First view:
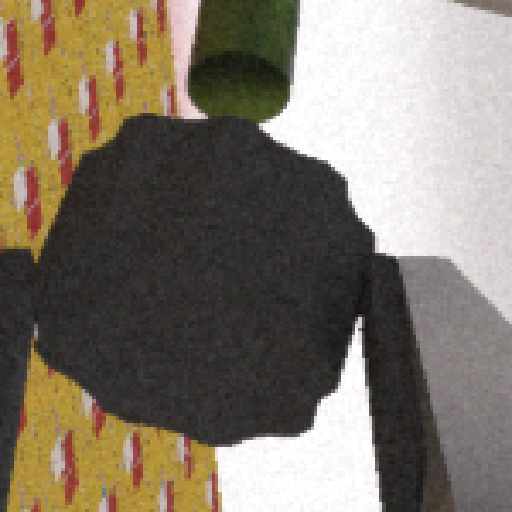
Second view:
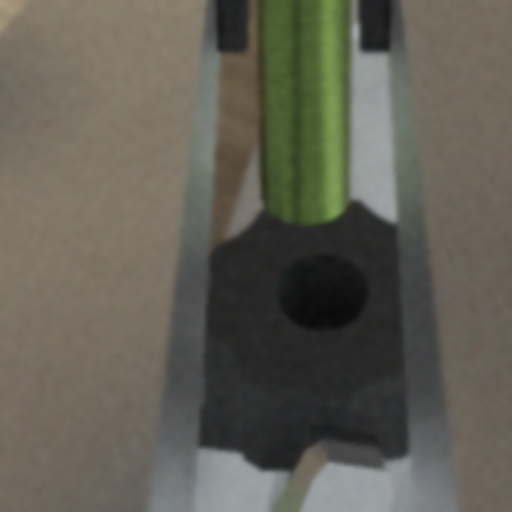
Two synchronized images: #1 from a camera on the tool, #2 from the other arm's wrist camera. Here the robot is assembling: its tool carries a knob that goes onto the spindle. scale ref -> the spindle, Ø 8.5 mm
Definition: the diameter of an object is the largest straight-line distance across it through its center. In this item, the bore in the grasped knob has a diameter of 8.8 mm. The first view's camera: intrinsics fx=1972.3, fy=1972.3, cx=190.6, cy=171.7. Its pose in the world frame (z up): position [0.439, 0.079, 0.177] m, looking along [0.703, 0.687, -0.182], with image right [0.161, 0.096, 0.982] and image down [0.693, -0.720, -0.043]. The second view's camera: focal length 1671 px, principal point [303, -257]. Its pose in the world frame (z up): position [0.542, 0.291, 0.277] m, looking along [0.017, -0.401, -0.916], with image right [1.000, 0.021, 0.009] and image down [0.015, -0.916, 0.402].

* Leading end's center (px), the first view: [225, 215]
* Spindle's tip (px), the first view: [238, 89]
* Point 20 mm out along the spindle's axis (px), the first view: [209, 284]
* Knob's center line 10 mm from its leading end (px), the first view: [189, 318]
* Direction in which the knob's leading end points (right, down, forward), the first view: [0.27, -0.74, 0.62]
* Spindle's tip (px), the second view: [305, 192]
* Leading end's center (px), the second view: [322, 291]
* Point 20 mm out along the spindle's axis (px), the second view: [307, 354]
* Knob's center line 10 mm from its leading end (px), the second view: [322, 356]
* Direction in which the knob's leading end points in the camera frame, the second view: [-0.01, -0.82, -0.57]
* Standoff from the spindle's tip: 12.0 mm
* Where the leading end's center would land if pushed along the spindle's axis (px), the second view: [322, 192]
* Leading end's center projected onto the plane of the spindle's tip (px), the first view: [241, 103]
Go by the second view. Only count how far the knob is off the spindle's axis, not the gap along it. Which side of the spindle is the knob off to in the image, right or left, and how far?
Right, 1.5 mm
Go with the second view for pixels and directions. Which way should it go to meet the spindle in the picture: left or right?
Left
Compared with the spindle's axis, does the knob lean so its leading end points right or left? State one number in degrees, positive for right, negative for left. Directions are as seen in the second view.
-0.1
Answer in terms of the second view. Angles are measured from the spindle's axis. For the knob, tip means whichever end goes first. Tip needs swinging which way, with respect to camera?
Away from the camera.
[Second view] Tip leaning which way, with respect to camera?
Toward the camera.
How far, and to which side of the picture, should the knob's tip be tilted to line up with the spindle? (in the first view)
8.8° to the left
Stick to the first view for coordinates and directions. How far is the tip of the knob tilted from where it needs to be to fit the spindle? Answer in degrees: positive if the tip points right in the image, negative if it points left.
+8.8°
